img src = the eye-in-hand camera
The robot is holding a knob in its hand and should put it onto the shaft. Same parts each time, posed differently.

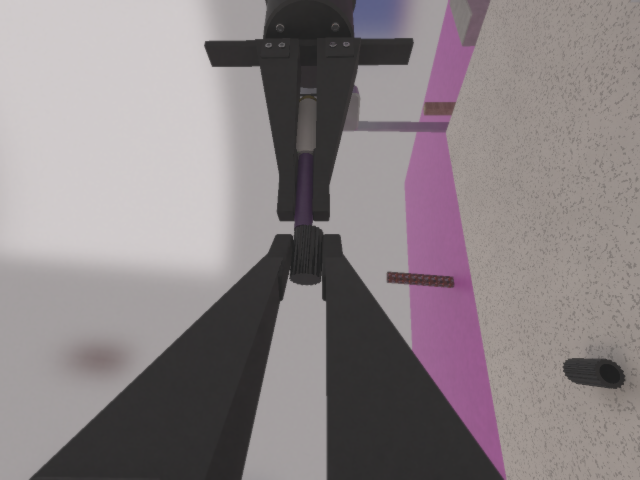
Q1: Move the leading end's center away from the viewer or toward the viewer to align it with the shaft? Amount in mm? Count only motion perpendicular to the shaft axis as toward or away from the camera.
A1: Away, 0.6 mm
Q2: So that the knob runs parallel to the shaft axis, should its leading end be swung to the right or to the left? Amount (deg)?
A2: Left, 2.1°
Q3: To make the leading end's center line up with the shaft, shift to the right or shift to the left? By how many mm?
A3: Left, 2.7 mm
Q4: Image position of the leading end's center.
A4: (308, 232)
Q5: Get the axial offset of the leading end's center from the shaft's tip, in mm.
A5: 1.9 mm

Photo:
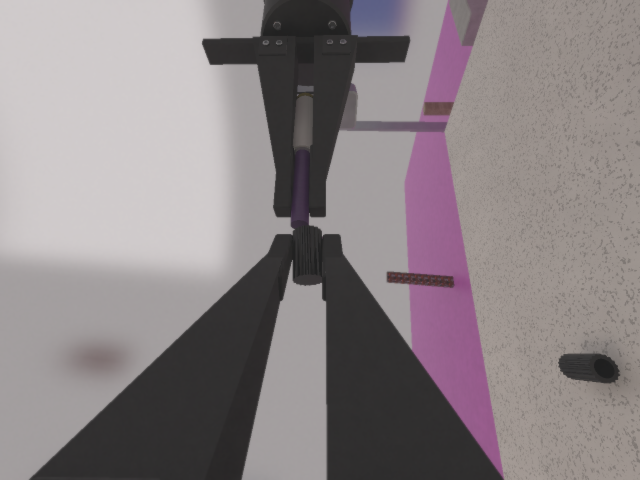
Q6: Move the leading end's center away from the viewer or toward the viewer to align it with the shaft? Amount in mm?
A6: Away, 0.7 mm
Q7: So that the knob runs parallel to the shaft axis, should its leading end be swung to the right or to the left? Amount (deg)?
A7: Right, 3.3°
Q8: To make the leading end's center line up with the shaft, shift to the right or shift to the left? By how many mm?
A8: Left, 3.8 mm
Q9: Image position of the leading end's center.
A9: (307, 232)
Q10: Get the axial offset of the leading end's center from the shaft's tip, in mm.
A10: 4.4 mm

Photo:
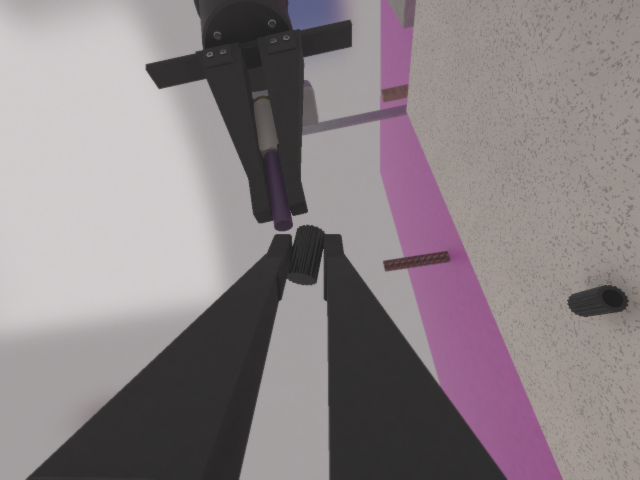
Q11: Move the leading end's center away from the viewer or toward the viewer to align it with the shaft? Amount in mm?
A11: Toward, 3.3 mm
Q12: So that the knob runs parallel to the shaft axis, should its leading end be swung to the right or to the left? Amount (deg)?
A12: Left, 21.5°
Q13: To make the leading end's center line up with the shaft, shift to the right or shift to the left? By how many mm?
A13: Left, 12.1 mm
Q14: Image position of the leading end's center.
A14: (311, 232)
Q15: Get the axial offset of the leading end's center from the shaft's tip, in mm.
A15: 4.5 mm

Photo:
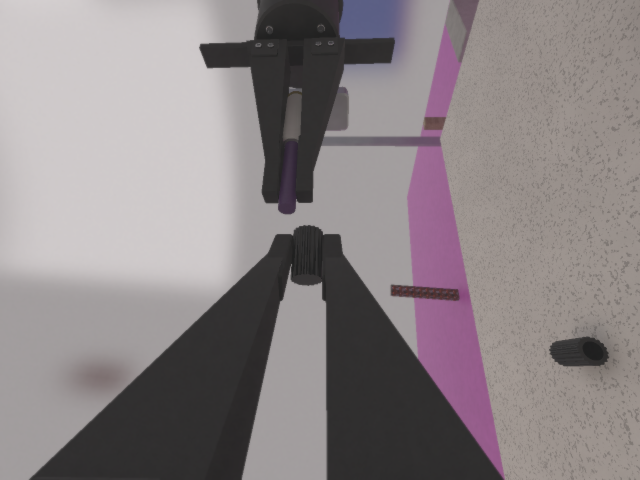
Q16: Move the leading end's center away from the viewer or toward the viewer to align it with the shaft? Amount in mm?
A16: Away, 1.2 mm
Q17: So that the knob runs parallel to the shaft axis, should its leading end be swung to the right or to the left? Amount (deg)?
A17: Right, 0.5°
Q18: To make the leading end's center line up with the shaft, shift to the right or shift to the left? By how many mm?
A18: Left, 11.1 mm
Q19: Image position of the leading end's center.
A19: (308, 232)
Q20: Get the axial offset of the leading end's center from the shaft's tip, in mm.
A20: 14.3 mm

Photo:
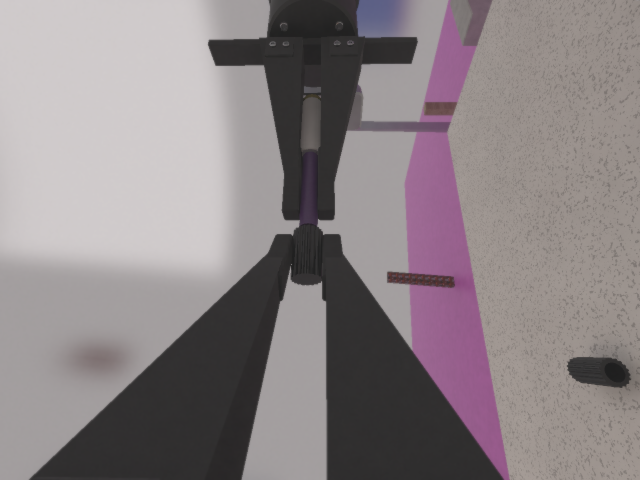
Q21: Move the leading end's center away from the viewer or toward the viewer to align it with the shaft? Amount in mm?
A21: 0.0 mm
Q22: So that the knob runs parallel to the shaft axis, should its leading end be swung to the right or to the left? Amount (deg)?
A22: 0.0°
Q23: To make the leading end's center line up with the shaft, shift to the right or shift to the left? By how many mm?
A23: 0.0 mm
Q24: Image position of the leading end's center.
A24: (308, 232)
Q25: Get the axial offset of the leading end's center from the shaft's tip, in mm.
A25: 2.4 mm

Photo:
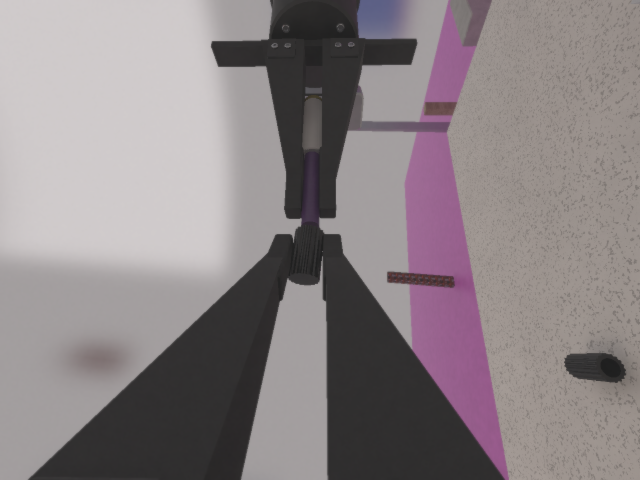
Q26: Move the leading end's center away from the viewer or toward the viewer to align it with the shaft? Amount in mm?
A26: Away, 2.1 mm
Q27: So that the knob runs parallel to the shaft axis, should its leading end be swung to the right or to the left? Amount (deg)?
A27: Left, 5.1°
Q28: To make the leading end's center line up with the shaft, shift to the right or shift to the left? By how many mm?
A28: Right, 0.1 mm
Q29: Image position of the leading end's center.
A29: (309, 232)
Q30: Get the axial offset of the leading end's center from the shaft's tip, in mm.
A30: 4.9 mm

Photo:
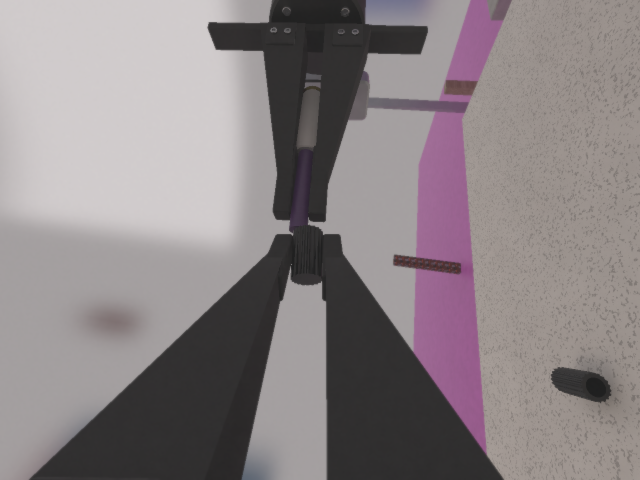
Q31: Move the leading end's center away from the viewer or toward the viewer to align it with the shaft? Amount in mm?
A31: Away, 1.1 mm
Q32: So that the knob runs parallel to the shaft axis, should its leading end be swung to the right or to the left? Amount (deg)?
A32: Right, 2.9°
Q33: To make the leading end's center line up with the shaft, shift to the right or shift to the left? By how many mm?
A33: Left, 4.9 mm
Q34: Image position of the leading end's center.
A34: (308, 232)
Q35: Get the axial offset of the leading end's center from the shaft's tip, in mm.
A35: 1.2 mm
